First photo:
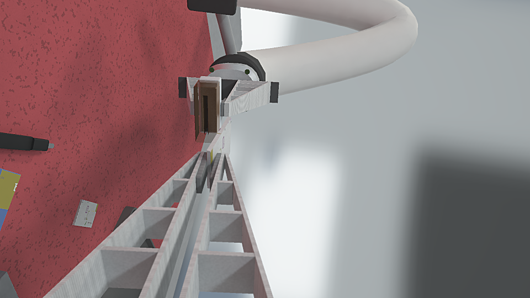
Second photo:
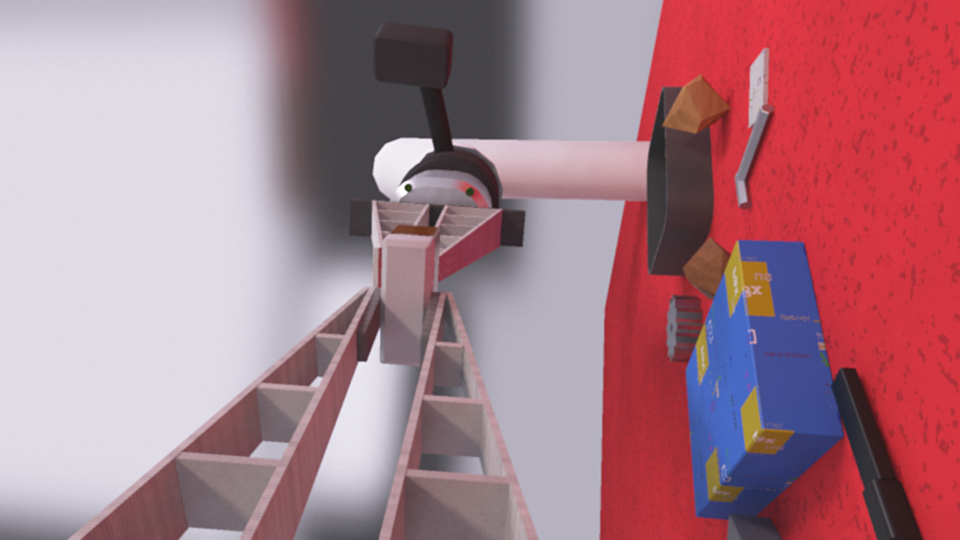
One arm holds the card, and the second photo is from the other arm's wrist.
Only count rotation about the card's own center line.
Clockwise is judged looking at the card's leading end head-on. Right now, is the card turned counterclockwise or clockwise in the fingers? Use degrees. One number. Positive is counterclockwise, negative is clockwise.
2
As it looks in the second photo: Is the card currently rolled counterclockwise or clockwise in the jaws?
counterclockwise
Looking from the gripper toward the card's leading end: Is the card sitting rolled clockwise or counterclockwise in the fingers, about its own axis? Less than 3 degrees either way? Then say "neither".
neither
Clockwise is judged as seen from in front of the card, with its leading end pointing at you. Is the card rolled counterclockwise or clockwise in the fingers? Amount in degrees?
counterclockwise, 2 degrees
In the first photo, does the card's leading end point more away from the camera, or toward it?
away
